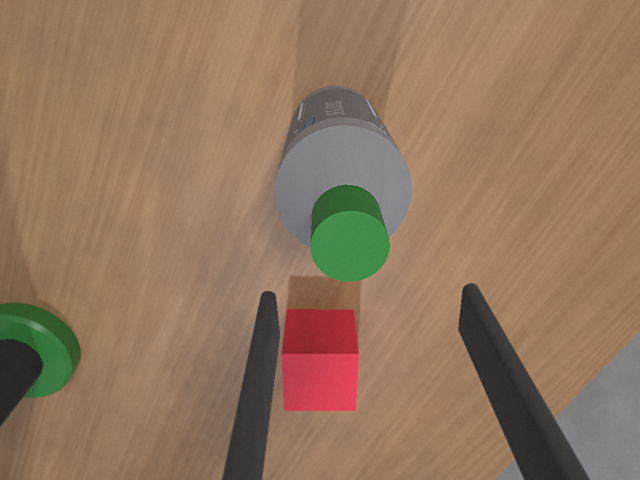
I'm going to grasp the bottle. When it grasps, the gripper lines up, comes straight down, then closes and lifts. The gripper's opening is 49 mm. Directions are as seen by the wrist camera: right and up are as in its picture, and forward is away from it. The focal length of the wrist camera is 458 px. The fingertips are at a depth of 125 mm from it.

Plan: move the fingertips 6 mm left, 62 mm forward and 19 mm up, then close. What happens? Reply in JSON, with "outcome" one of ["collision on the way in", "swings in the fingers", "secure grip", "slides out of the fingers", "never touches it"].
{"outcome": "secure grip"}
